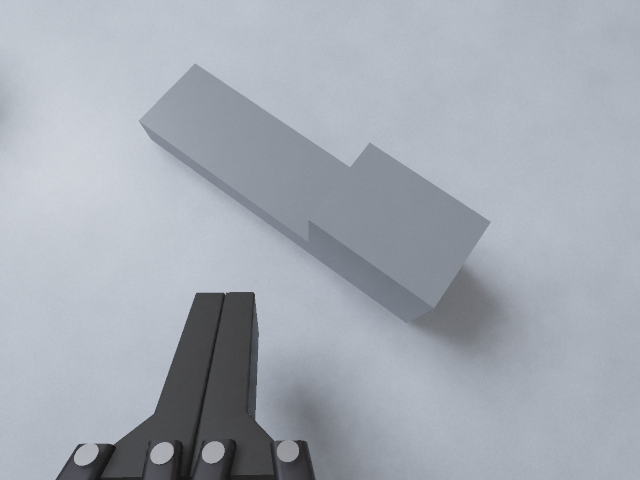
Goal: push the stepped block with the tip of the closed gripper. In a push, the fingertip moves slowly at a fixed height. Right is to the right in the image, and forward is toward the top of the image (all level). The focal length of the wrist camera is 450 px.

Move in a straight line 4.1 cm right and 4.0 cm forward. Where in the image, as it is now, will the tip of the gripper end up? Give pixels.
(358, 192)

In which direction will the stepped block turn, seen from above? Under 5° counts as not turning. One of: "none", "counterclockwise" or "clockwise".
counterclockwise
